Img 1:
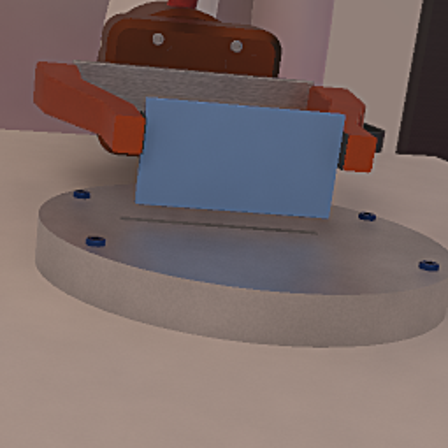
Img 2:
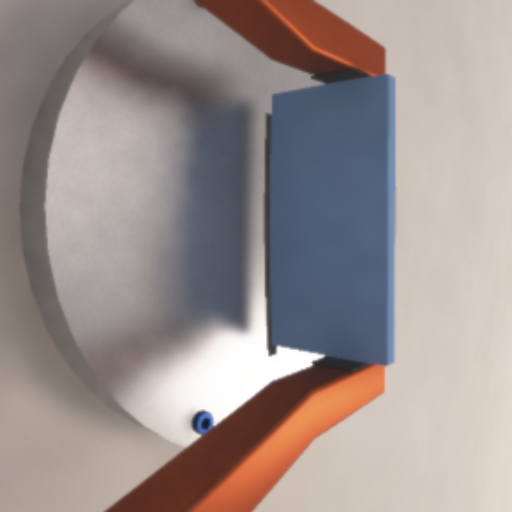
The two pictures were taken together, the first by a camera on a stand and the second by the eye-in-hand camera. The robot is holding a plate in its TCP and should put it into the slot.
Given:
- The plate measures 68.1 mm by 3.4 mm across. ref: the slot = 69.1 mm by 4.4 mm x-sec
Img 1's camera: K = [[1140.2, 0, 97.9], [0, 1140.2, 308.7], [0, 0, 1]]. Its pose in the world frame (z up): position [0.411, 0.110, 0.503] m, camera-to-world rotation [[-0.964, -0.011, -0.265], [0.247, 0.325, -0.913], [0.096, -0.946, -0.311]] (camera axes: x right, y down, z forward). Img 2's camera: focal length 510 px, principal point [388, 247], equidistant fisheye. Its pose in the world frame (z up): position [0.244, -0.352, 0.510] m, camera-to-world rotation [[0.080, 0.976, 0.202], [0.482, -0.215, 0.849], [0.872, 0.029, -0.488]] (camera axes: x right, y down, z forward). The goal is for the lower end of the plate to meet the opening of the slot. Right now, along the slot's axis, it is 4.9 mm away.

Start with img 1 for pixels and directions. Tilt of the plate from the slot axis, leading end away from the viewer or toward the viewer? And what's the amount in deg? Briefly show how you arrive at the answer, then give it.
If it were straight, the plate would be seen about 78° from end-on
It's seen about 78° from end-on
Its tail end leans 78 - 78 = 0°
=> 0°
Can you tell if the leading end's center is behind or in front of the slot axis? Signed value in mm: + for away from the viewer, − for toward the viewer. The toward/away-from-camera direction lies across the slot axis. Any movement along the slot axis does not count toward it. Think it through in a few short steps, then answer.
Img 1: leading end at [232, 210], slot at [219, 225]
Img 2: leading end at [273, 220], slot at [269, 236]
Let g be the gap along the axis, d the offset away from img 1's camera, and s the offset to the right in img 1
s ≈ 3.6 mm
In img 1 it looks 5.8 mm out along the axis: 0.97 g + 0.23 d = 5.8
In img 2 it looks 1.0 mm out along the axis: 0.74 g - 0.67 d + 0.12 s = 1.0
Solving: g = 4.9 mm, d = 4.6 mm
=> 4.6
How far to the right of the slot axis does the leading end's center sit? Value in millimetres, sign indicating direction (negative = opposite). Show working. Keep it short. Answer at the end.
Leading end at [232, 210], slot at [219, 225]
Gap along the axis ≈ 4.9 mm
Pushed straight in, it lands at [230, 224]
Its miss has a component of 10.4 px to the right
Scale that way ≈ 2.9 px/mm
Offset = 10.4 / 2.9 = 3.6 mm
=> 3.6
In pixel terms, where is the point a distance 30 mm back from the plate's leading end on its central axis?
[243, 124]
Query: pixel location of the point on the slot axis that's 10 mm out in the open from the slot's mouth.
[223, 197]
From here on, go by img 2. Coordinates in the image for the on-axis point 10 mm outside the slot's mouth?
[297, 236]
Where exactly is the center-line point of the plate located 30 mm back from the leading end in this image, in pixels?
[368, 219]
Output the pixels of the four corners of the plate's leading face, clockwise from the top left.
[271, 94], [280, 96], [280, 343], [271, 345]
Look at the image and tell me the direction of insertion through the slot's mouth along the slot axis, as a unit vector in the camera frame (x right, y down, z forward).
[-0.87, -0.03, 0.49]
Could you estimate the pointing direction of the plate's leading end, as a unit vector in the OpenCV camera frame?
[-0.87, -0.03, 0.49]
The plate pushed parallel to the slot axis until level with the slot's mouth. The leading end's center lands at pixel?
[260, 220]
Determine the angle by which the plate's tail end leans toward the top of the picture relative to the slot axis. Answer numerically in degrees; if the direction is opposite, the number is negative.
0
